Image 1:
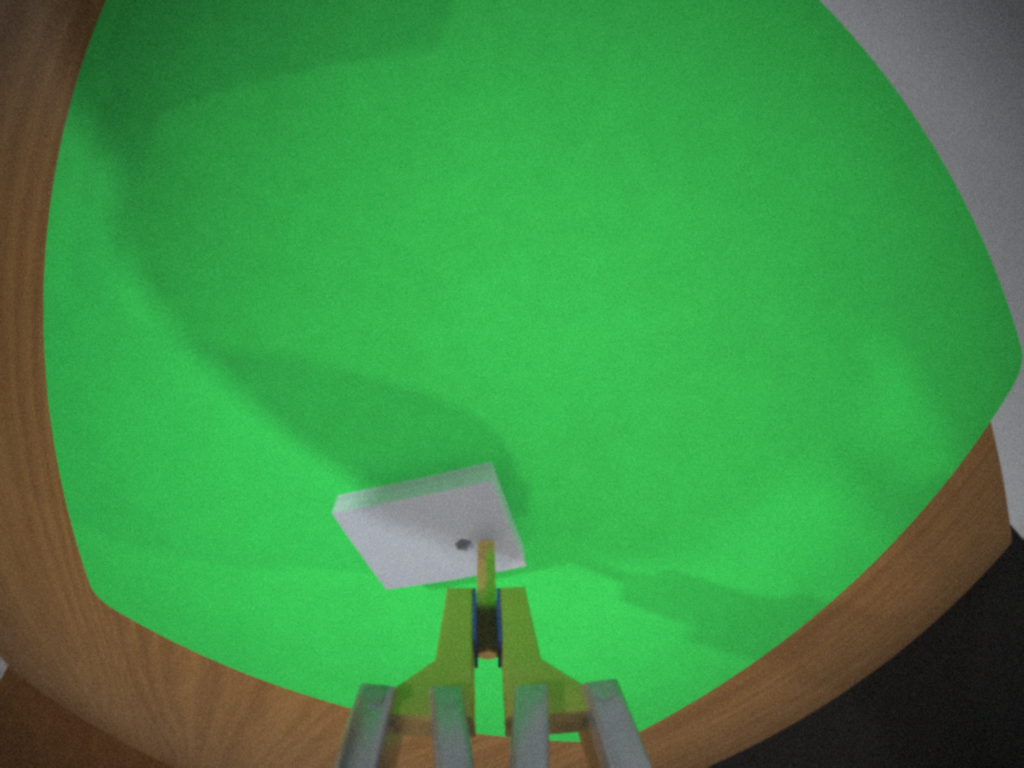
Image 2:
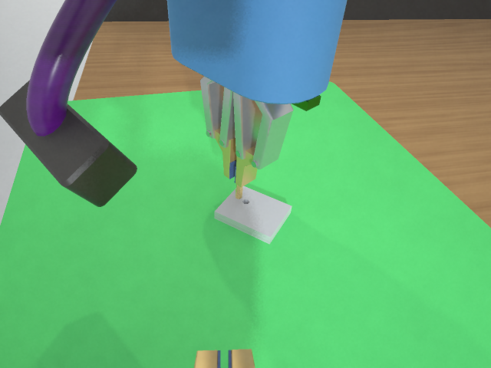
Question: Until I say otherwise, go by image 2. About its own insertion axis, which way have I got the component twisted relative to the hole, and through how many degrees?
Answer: Clockwise, through 16.3 degrees.
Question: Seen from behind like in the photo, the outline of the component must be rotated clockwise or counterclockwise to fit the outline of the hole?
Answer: counterclockwise
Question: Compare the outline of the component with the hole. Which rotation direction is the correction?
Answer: Counterclockwise
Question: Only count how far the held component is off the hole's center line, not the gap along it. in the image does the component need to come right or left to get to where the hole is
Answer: right
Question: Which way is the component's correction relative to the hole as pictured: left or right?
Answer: Right
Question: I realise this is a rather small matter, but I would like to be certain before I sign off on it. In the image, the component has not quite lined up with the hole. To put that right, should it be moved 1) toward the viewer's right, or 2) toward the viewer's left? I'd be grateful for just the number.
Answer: 1
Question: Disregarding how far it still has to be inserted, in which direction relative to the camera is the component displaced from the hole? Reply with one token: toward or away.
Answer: away
